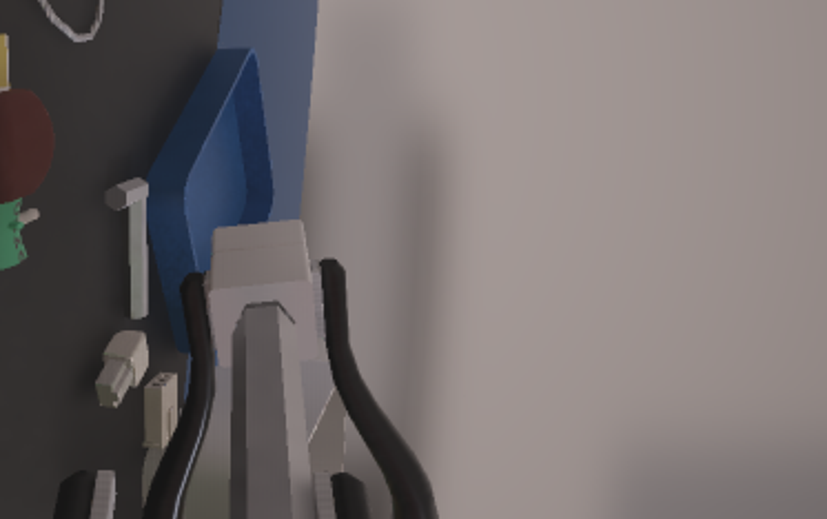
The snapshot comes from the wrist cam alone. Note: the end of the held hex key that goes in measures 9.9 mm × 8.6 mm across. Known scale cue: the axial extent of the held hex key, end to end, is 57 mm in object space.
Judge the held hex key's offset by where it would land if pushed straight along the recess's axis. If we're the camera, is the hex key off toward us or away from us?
toward us

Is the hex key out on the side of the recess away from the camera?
No
